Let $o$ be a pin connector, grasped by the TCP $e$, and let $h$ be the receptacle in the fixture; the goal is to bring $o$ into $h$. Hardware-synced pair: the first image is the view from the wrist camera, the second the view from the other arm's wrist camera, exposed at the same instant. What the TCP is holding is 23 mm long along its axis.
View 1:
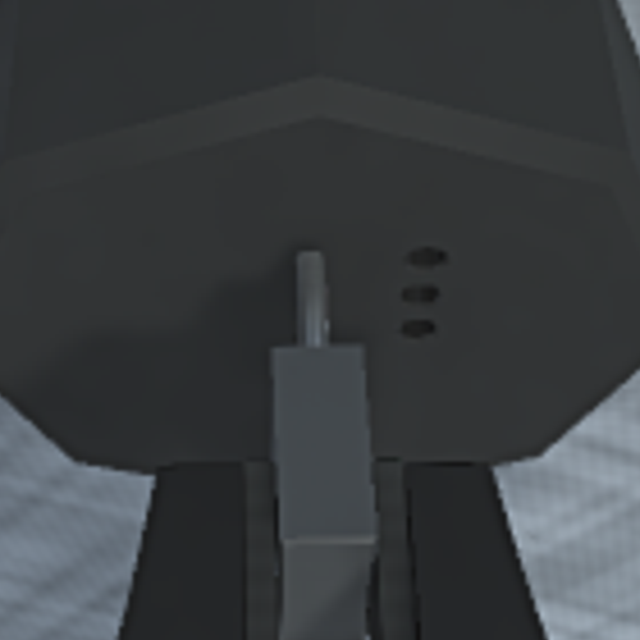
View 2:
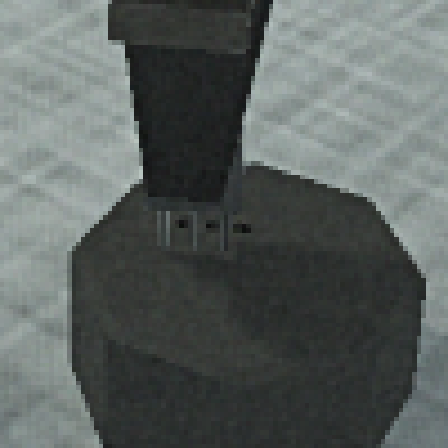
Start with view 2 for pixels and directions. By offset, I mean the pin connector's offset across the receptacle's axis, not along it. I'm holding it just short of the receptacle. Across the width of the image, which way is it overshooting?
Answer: To the left.
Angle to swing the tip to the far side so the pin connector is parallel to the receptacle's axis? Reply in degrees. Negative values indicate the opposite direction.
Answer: 1
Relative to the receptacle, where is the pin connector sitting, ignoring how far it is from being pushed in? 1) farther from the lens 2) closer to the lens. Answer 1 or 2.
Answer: 2
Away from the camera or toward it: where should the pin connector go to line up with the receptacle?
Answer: Away from it
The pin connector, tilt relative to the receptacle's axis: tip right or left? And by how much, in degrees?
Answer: Right, 2 degrees
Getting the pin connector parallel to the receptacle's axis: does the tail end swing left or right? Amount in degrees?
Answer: Right, 2 degrees
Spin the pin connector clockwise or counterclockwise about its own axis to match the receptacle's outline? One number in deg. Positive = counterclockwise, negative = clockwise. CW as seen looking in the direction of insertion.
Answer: 0
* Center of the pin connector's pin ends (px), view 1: [308, 298]
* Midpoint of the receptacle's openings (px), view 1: [421, 297]
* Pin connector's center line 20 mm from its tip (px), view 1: [323, 550]
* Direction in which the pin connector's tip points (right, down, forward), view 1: [-0.02, -0.74, 0.68]
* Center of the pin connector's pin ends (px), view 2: [194, 246]
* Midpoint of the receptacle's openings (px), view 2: [214, 225]
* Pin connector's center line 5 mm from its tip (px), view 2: [194, 222]
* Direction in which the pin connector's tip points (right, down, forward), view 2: [0.00, 0.89, 0.45]
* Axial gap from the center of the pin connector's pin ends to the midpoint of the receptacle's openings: 0.002 m
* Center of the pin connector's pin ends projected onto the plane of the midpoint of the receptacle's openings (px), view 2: [193, 254]
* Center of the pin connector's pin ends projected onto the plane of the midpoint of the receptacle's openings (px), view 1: [307, 278]
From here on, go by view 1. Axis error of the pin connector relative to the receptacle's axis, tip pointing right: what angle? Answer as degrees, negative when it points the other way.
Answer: -1
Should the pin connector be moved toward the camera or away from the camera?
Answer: away from the camera
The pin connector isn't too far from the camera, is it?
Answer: No, it isn't.
